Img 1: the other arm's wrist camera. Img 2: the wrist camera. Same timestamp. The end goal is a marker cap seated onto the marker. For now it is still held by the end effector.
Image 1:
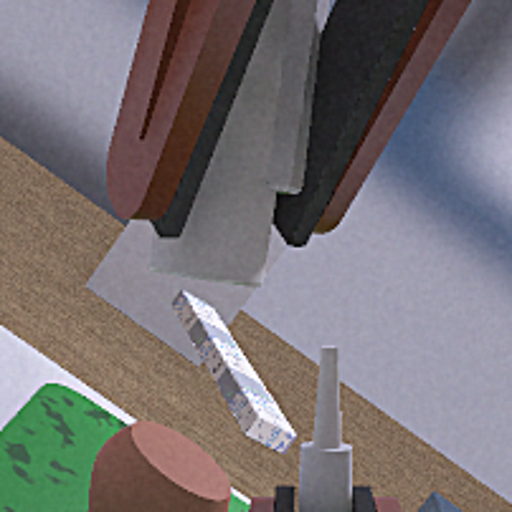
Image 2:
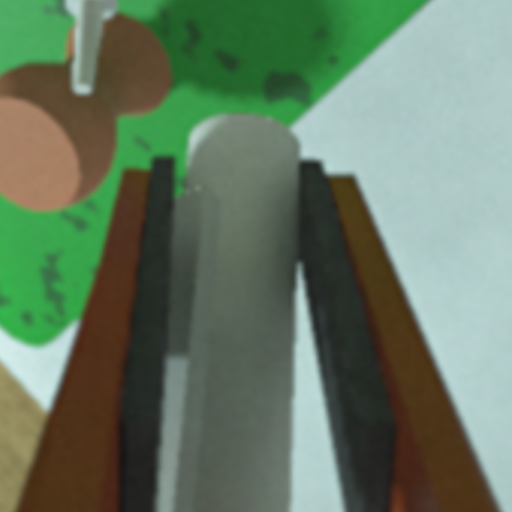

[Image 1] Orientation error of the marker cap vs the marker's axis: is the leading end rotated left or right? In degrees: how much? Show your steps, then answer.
Leading end at (205, 278)
10 mm back along its center line: (220, 177)
If it were straight, that would be at (208, 176)
The difference has a component of 11.9 px right
At about 10.31 px/mm, that's 11.9 / 10.31 = 1.2 mm
Its tail end leans asin(1.2 / 10) = 7° that way, so its leading end points left
=> left, 7°
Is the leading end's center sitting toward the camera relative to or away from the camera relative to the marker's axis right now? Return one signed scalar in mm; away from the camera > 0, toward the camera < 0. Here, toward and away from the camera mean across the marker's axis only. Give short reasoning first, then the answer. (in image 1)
Image 1: leading end at (205, 278), marker at (329, 347)
Image 2: leading end at (245, 143), marker at (82, 89)
Let g be the gap along the axis, d the offset away from image 1's camera, and s the offset to the right in image 1
s ≈ -13.2 mm
In image 1 it looks 6.3 mm out along the axis: 1.0 g + 0.07 d + 0.01 s = 6.3
In image 2 it looks 17.0 mm across the axis (right is positive): -0.44 d - 0.9 s = 17.0
Solving: g = 7.2 mm, d = -11.6 mm
=> -11.6
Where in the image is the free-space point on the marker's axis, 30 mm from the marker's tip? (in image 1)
(338, 80)
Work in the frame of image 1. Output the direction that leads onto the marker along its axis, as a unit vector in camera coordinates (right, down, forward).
[-0.03, 1.00, 0.03]
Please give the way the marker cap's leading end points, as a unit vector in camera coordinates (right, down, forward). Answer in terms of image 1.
[-0.15, 0.99, 0.05]
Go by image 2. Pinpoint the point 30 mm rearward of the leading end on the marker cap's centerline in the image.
(221, 462)
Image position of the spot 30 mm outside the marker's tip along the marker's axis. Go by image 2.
(51, 380)
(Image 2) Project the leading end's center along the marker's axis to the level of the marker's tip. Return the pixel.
(244, 81)
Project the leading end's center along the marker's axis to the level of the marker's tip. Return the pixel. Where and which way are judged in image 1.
(203, 352)
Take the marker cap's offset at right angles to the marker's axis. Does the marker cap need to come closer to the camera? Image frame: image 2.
No.
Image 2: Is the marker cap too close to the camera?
Yes.
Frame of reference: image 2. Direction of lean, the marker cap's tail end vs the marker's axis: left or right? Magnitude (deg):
left, 5°
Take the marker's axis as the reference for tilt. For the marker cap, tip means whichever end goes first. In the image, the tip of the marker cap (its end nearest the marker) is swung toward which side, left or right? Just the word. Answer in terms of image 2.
right
